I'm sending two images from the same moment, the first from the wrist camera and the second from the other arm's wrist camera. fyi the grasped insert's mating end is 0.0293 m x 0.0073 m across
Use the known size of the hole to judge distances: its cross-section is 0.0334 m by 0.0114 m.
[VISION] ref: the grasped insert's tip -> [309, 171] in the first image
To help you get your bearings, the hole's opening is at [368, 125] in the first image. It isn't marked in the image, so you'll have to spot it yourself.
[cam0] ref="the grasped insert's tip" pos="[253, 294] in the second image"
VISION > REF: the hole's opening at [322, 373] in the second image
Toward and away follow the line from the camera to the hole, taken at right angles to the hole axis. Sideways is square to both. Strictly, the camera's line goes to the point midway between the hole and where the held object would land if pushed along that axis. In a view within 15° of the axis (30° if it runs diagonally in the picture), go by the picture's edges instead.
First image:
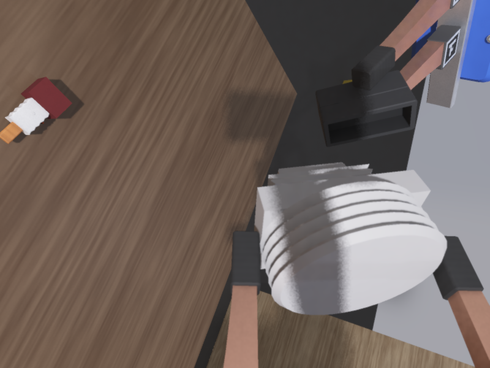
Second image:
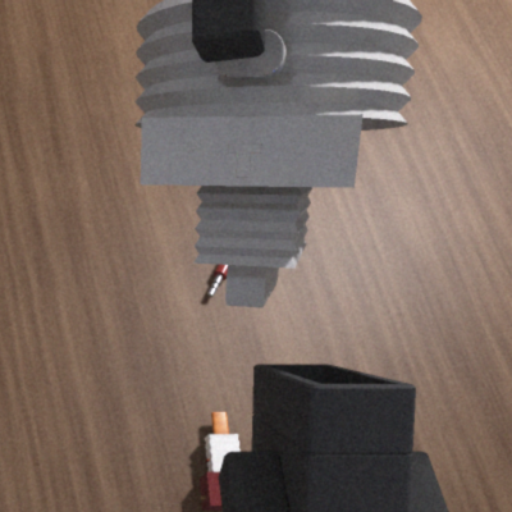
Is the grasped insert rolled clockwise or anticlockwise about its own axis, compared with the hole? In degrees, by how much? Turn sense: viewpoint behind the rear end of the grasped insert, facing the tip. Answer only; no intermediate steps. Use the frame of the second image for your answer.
19° clockwise
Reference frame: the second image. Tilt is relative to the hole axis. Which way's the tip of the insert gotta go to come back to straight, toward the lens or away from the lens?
Toward
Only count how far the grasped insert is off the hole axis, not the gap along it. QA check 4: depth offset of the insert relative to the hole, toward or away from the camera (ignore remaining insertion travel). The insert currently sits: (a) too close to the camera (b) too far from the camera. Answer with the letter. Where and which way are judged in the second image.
b
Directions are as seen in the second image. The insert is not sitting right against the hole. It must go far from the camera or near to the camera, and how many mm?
Near to the camera, by 26 mm.
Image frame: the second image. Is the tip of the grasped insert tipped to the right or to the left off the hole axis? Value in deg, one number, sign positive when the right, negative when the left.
-3
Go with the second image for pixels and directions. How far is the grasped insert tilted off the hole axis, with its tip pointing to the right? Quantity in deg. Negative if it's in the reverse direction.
-3
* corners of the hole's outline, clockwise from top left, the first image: [327, 124], [411, 105], [409, 126], [330, 143]
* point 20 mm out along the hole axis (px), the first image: [381, 158]
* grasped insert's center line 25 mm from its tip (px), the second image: [262, 169]
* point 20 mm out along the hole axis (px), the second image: [326, 254]
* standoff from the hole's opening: 14 mm
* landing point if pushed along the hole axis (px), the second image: [251, 360]
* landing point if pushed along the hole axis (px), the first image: [305, 149]
